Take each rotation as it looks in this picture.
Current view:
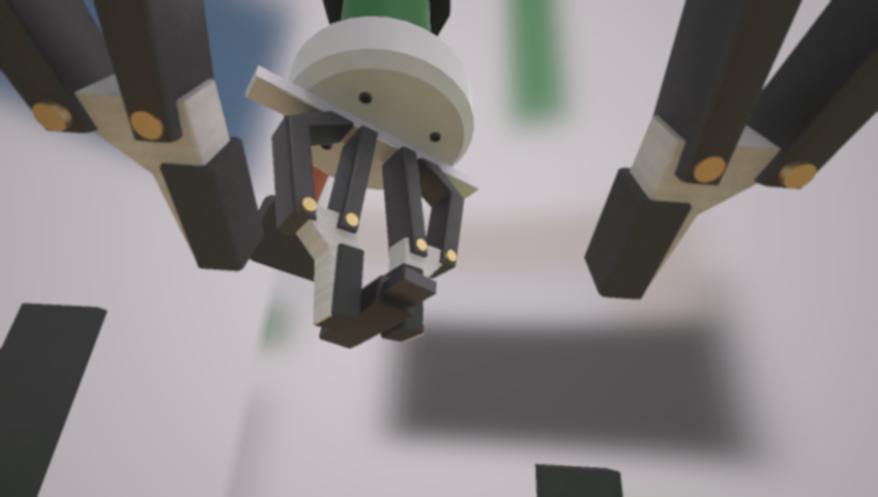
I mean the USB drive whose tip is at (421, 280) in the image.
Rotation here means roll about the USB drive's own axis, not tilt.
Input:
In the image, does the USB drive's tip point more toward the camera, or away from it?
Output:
Toward

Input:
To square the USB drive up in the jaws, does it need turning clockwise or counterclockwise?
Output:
Counterclockwise
